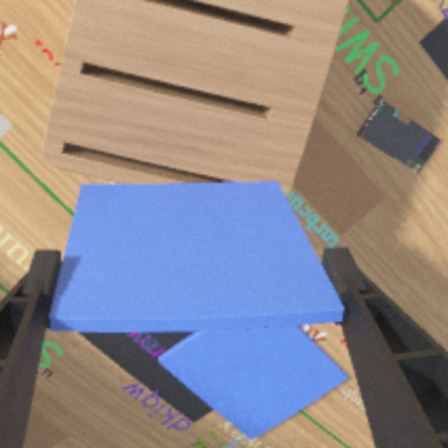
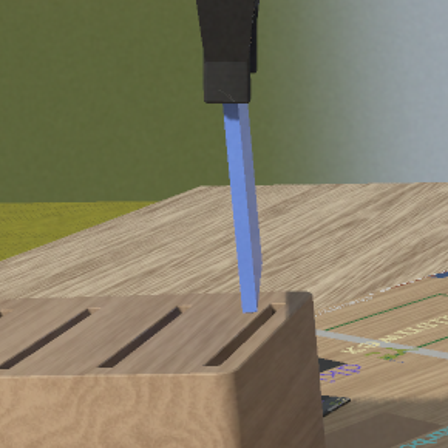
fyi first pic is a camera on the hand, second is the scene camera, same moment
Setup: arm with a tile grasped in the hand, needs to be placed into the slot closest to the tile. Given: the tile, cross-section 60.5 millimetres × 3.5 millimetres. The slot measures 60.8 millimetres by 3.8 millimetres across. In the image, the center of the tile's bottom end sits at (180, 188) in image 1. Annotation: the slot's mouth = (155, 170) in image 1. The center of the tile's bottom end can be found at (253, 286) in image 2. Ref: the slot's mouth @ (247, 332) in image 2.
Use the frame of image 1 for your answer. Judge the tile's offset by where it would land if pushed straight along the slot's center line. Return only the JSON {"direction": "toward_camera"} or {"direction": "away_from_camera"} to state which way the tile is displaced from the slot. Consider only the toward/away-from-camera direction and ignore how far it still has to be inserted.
{"direction": "away_from_camera"}
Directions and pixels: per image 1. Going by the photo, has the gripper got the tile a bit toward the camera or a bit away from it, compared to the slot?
A bit away from the camera, 2.7 mm.
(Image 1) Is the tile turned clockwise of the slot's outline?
No.
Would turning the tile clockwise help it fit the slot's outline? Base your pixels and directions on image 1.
Yes.
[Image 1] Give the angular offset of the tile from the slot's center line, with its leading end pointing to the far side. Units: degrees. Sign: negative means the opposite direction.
0
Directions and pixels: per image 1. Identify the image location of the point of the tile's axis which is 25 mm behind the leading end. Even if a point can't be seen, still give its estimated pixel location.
(184, 222)
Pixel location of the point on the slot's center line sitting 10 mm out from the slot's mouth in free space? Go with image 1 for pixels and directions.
(156, 181)
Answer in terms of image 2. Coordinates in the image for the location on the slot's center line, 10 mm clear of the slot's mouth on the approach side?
(243, 293)
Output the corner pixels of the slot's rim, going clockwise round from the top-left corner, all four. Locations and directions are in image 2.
(203, 365), (271, 303), (284, 303), (219, 365)
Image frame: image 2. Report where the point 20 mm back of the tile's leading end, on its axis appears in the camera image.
(246, 210)
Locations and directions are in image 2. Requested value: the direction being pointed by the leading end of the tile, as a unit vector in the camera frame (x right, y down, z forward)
[0.08, 0.97, 0.23]
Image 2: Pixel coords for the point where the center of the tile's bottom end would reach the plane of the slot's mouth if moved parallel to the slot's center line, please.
(256, 324)
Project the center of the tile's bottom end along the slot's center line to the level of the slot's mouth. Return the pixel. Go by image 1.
(178, 176)
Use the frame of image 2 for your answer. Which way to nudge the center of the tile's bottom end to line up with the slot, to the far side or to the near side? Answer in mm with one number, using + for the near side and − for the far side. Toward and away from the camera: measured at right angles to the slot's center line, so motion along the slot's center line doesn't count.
+7.2
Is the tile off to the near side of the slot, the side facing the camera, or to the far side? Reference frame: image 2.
far
